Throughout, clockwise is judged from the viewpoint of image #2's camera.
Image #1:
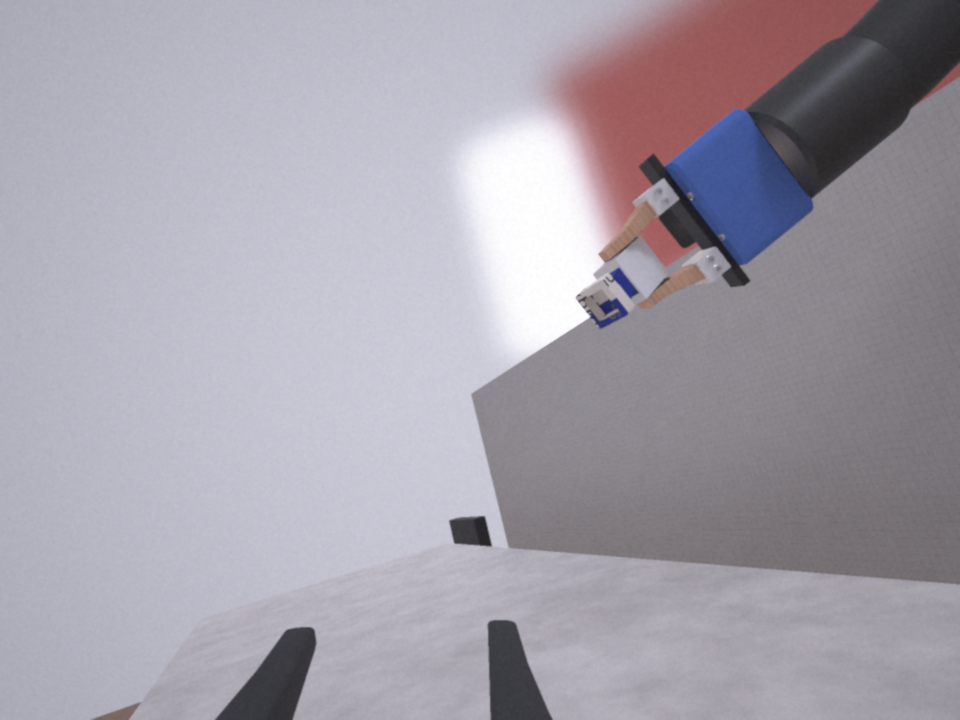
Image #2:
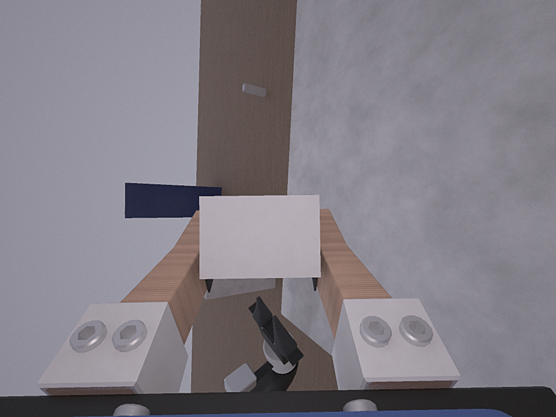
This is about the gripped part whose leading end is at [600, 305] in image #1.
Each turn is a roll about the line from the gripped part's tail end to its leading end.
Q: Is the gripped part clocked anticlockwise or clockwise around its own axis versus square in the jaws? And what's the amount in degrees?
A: 0 deg

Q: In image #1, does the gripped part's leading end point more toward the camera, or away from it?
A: Toward
